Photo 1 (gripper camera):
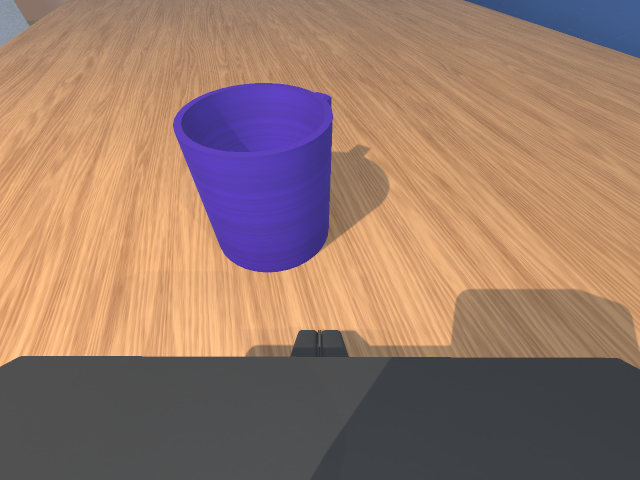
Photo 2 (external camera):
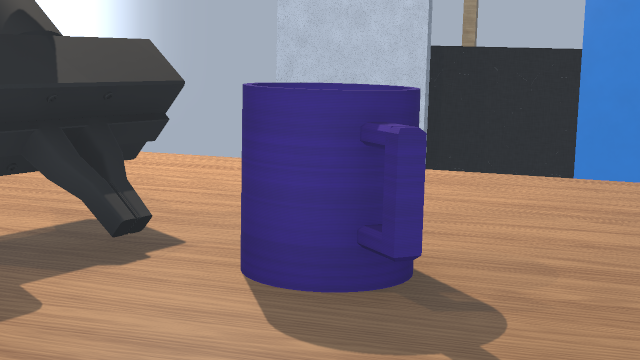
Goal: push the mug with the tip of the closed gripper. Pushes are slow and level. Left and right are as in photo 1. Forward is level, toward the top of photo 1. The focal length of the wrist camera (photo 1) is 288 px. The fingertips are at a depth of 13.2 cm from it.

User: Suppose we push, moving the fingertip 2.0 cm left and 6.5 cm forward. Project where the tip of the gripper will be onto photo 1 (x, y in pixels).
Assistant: (287, 236)

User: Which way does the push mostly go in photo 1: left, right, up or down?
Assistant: up

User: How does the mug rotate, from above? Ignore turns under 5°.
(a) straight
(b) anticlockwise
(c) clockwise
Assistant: a

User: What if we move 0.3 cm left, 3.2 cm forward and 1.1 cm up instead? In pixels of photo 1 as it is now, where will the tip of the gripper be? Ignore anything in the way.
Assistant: (314, 269)

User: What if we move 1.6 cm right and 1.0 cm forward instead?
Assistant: (352, 321)

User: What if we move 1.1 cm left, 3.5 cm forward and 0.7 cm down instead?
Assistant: (299, 285)

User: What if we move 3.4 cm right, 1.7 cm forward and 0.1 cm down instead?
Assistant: (388, 309)

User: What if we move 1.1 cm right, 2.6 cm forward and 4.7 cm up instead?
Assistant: (346, 231)

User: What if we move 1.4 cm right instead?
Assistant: (349, 342)
